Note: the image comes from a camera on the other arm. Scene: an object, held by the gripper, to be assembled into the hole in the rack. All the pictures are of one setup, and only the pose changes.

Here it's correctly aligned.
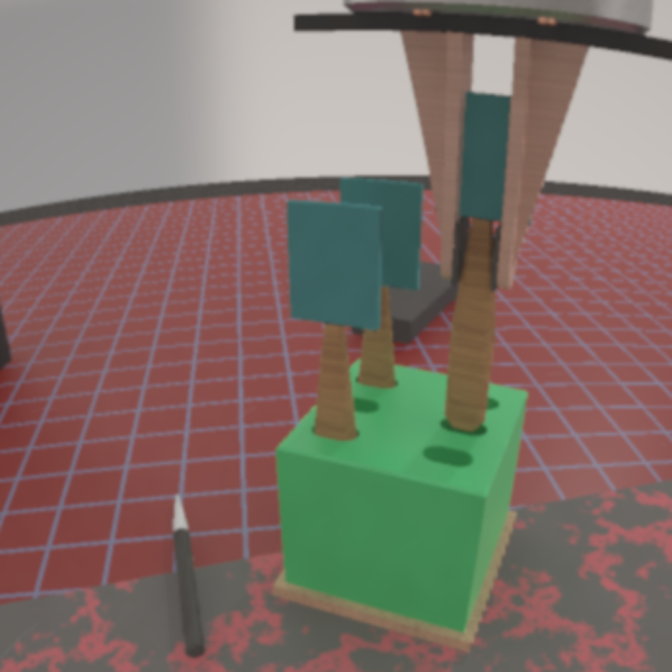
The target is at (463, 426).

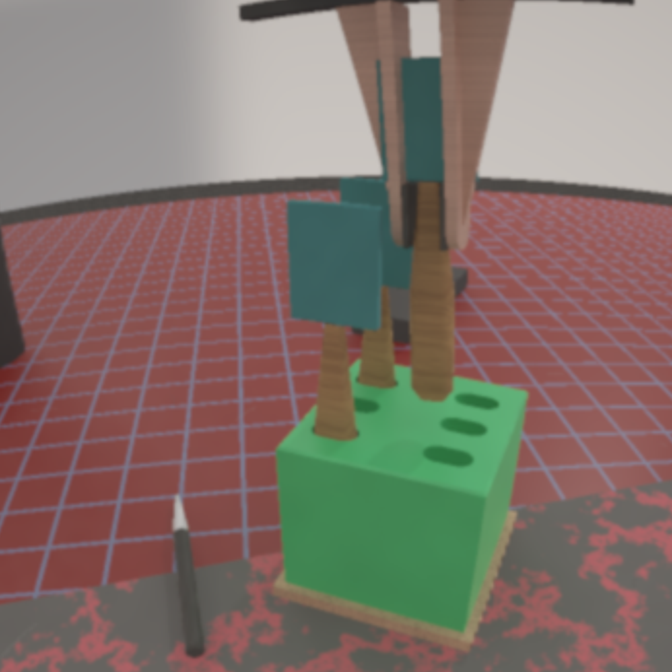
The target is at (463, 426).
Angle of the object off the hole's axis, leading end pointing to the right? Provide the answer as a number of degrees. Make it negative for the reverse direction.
4
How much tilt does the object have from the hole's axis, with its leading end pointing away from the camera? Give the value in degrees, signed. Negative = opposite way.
-3
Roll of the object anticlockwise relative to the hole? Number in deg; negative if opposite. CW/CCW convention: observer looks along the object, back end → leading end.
2
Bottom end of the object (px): (432, 398)
